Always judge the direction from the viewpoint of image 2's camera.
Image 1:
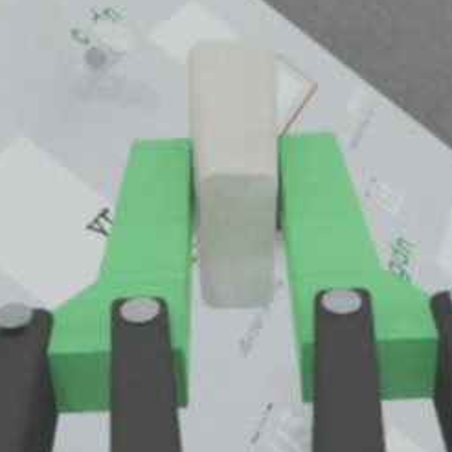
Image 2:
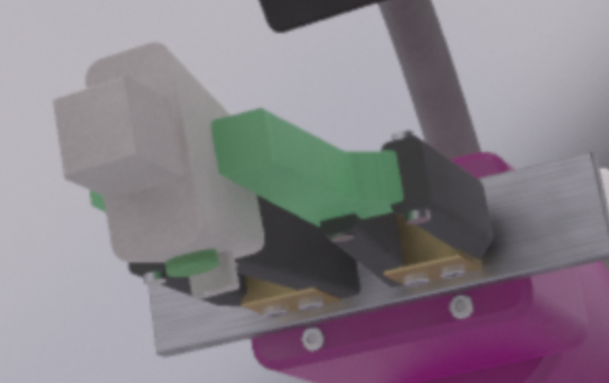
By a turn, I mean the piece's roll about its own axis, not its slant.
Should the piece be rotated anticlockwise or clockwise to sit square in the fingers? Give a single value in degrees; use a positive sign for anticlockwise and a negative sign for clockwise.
-3
